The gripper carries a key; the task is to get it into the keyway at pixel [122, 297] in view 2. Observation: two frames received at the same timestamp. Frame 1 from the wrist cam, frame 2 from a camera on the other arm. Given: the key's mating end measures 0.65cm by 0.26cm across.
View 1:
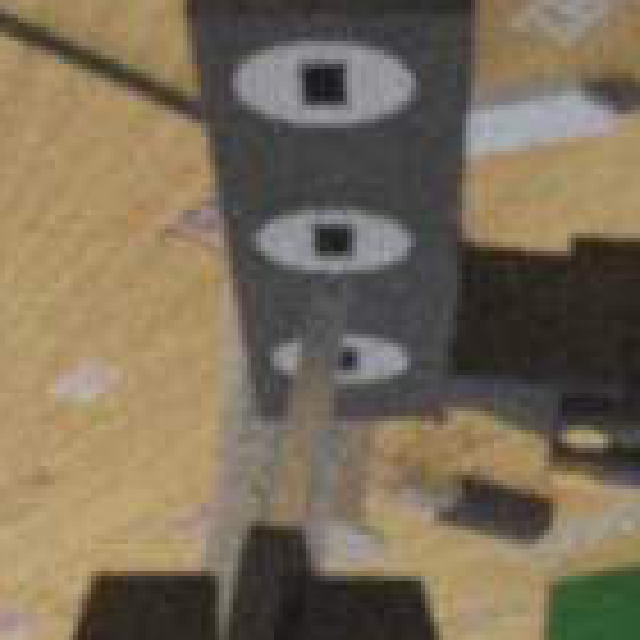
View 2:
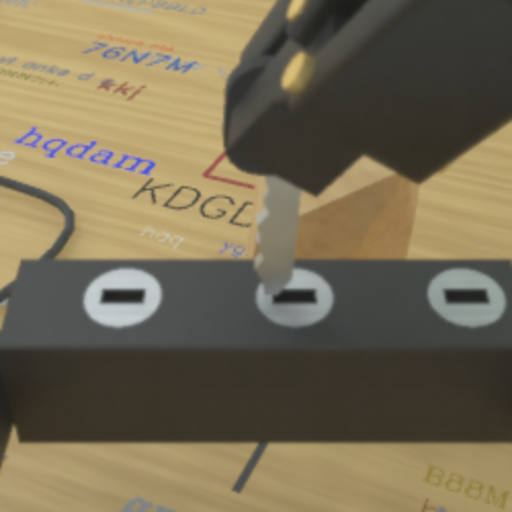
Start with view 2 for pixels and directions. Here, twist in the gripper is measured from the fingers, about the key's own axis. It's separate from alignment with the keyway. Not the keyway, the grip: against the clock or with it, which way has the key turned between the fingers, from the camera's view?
against

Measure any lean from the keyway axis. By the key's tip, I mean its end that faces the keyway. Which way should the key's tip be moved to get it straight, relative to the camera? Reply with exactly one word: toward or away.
away

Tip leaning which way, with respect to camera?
Toward the camera.

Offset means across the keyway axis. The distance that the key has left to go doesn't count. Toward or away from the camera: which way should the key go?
Away from the camera

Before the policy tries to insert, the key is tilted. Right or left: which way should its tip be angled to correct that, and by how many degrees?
Right, 5 degrees

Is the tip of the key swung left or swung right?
It's swung left.

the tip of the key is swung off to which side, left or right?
left

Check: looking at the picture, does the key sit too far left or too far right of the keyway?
Too far right
